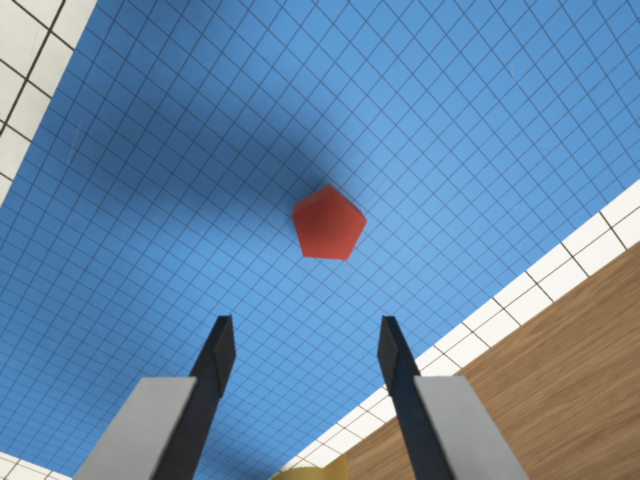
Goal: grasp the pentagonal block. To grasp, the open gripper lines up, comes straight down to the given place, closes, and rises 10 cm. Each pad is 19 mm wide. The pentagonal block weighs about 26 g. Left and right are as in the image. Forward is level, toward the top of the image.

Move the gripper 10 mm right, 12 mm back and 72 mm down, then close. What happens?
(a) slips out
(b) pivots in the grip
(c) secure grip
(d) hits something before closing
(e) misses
e

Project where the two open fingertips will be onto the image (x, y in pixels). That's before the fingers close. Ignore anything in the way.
[280, 272] and [366, 273]

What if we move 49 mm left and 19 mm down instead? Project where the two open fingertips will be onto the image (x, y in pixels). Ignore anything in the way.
[132, 307] and [259, 308]

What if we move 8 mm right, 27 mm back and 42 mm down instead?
[274, 322] and [372, 322]

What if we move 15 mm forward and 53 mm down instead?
[256, 245] and [358, 246]

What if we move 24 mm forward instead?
[226, 280] and [384, 281]

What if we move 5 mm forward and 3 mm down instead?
[235, 319] and [378, 320]

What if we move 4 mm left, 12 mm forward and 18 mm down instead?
[233, 284] and [362, 285]

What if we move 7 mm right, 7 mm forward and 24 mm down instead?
[263, 286] and [383, 287]

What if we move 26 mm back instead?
[241, 386] and [374, 385]
